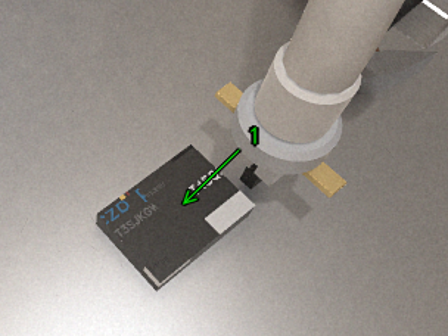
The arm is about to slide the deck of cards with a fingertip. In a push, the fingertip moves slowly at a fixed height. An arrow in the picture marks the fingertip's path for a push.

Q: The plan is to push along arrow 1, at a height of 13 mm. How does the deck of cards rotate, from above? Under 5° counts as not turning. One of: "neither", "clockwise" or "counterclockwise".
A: neither
